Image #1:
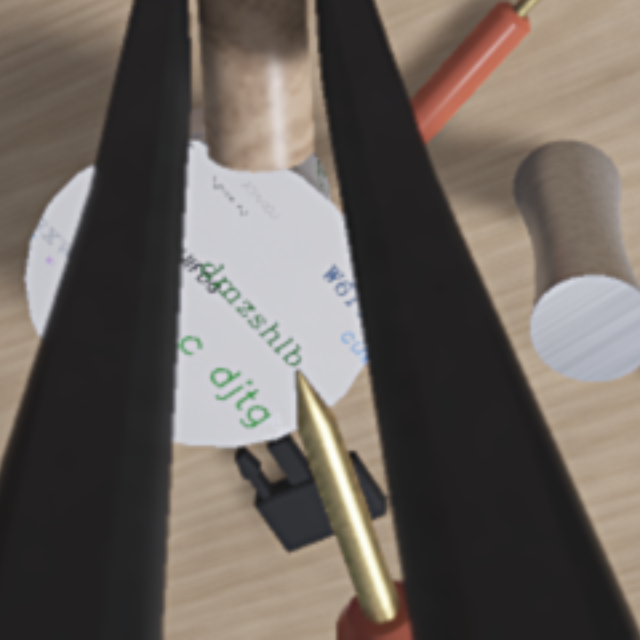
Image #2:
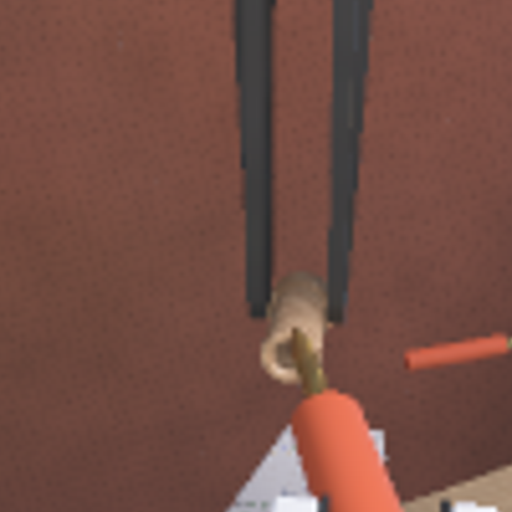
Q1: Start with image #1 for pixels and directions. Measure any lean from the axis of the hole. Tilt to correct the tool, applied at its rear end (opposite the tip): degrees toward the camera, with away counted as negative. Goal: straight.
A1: 2°

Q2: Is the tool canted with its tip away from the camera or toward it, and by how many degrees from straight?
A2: Tip toward the camera, 2°

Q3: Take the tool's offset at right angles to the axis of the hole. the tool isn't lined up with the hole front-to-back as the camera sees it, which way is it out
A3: forward, toward the camera

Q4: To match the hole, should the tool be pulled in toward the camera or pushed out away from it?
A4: Pushed out

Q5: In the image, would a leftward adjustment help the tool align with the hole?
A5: Yes

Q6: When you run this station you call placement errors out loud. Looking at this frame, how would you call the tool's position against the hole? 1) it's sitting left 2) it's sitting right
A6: 2

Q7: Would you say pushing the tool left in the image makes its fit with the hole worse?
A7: No

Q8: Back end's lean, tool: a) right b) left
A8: a

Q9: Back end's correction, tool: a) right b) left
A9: b

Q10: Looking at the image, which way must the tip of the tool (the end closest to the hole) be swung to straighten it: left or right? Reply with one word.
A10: right
